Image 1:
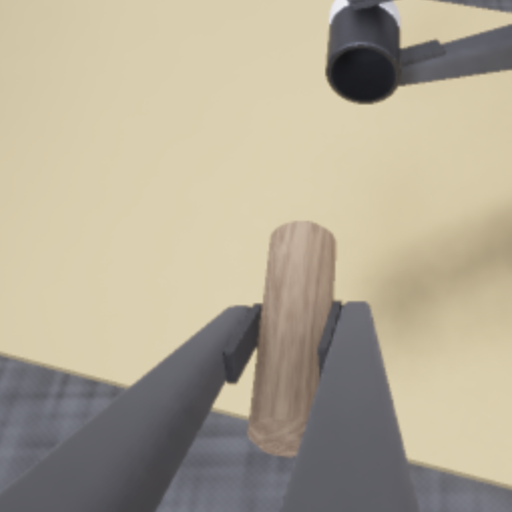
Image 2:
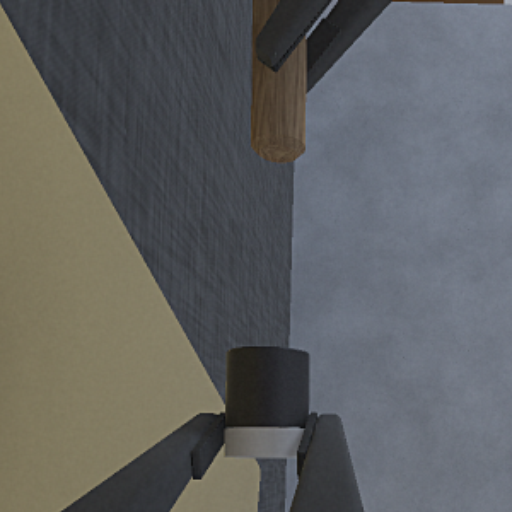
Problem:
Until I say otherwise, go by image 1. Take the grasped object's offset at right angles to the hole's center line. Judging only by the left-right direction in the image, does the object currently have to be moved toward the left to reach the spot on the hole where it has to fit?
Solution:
No

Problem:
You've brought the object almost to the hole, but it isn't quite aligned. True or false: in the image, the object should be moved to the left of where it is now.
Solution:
False

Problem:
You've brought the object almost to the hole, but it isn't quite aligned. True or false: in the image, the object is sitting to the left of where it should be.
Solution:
True

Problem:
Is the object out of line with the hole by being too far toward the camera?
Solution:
No
